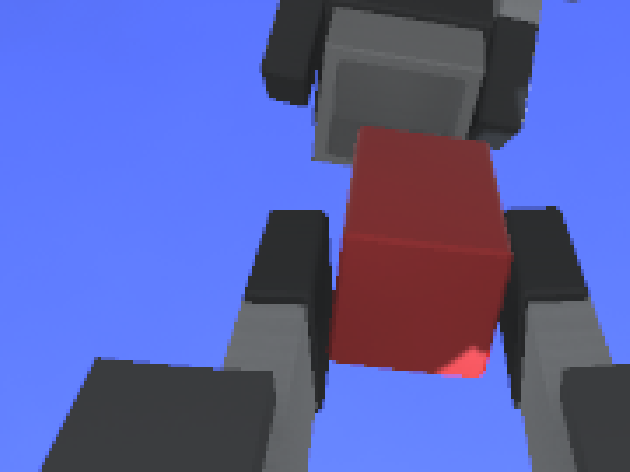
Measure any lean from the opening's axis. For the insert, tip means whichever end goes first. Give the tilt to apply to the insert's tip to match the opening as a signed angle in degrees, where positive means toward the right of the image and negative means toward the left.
+2°
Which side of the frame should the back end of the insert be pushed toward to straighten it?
Left
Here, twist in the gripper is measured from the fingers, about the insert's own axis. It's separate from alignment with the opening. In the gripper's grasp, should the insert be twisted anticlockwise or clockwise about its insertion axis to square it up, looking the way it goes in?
Anticlockwise
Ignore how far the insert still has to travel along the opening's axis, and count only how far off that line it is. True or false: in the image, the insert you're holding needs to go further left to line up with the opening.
True
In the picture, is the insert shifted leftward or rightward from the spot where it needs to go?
It's shifted rightward.
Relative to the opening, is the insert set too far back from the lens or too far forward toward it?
Too far back from the lens, 5.3 mm.
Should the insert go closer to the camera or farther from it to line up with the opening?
Closer
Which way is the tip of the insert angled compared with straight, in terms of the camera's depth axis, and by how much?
Away from the camera, 17°
